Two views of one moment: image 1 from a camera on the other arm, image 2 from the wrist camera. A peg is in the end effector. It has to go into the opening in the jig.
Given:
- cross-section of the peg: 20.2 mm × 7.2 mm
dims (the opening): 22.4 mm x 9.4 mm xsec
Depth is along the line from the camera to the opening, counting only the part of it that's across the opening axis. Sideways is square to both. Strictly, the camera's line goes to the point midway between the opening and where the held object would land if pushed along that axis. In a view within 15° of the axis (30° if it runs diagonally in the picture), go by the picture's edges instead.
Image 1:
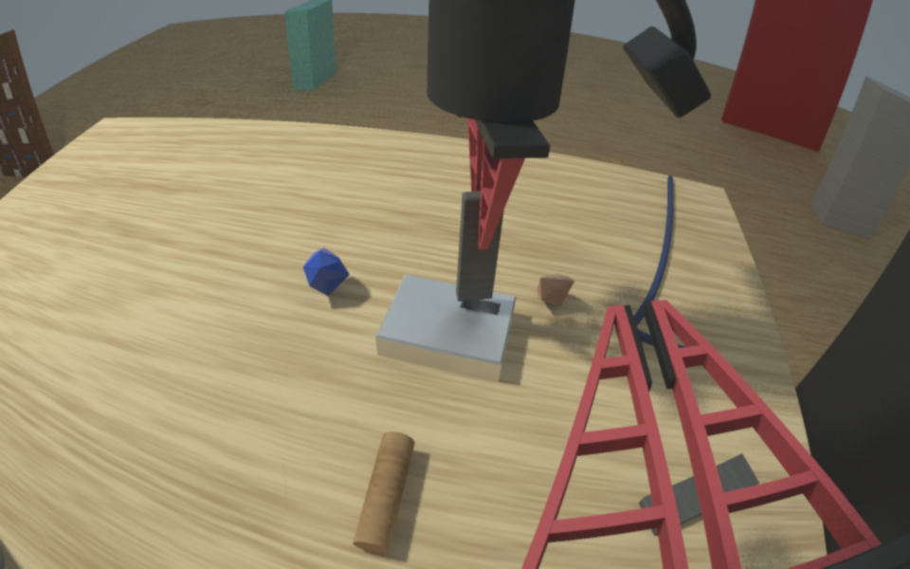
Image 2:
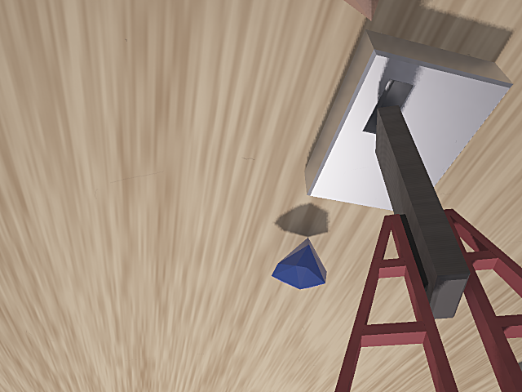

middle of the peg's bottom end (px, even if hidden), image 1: [473, 296]
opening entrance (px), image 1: [480, 305]
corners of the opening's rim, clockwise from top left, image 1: [463, 296], [500, 303], [497, 314], [460, 307]
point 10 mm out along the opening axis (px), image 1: [481, 293]
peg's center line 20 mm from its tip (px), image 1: [476, 271]
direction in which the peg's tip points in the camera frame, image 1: [-0.04, 0.72, 0.69]
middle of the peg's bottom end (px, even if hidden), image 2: [385, 128]
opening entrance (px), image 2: [387, 109]
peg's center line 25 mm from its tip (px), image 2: [402, 173]
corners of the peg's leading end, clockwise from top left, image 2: [379, 108], [395, 106], [391, 146], [377, 148]
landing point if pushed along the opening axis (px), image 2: [382, 119]
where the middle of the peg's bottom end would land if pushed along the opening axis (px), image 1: [473, 304]
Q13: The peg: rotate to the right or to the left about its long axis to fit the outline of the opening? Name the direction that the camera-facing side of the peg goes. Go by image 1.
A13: left
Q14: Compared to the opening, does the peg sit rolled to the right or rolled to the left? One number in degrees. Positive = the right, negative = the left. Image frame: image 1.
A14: 23.0
